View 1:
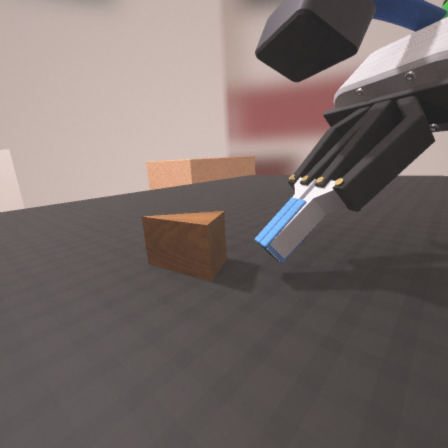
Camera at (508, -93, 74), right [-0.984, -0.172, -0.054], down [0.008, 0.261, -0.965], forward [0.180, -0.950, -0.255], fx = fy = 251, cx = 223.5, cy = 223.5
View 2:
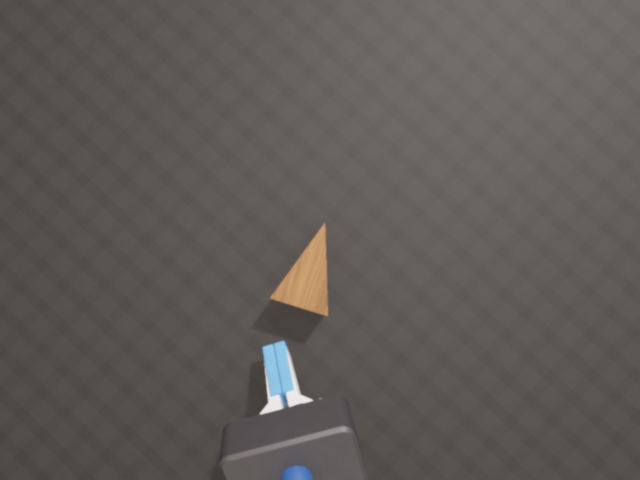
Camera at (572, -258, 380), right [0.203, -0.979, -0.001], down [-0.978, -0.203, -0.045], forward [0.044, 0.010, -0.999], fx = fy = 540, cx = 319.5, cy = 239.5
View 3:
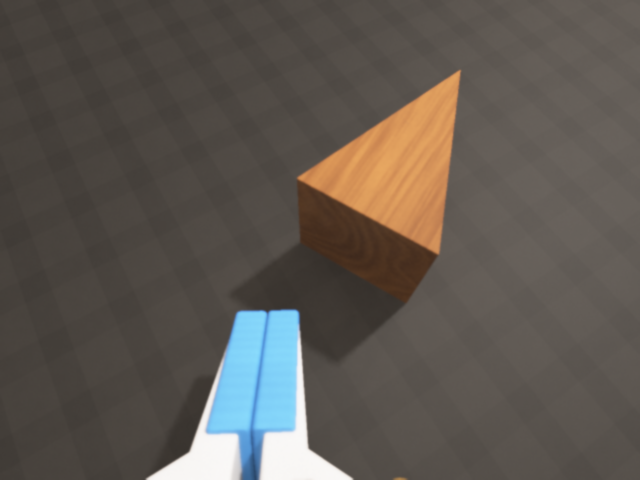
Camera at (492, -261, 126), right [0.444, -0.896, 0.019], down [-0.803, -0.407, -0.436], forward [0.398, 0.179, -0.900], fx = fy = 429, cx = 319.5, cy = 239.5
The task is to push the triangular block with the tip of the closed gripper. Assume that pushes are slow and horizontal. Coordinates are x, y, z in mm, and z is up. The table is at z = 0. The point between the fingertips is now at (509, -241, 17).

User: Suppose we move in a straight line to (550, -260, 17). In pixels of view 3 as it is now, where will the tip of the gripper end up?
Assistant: (399, 242)

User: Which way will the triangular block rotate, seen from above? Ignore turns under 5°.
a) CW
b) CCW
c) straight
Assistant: b

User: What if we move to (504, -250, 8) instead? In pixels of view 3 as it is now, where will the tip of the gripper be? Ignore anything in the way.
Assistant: (293, 382)

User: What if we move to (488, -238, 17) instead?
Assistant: (213, 417)

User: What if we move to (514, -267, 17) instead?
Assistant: (371, 372)

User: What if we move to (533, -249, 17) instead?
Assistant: (339, 275)

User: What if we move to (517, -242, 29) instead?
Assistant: (286, 300)

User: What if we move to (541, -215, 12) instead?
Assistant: (247, 212)

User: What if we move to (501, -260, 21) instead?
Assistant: (323, 409)
